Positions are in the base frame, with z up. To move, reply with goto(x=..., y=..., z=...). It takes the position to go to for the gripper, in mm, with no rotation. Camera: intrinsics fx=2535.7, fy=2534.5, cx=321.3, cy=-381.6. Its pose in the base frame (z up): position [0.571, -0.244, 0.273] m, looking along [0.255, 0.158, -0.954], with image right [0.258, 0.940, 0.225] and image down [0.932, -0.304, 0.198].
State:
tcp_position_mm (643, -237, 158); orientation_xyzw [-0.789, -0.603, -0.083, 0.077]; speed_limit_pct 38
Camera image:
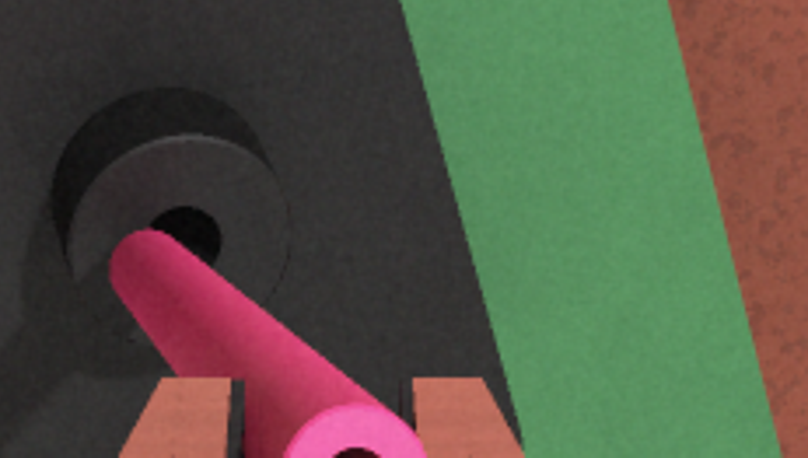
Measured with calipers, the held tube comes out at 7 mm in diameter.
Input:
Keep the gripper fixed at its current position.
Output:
goto(x=643, y=-237, z=158)
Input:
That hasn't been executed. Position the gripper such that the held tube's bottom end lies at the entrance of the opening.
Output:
goto(x=644, y=-233, z=154)
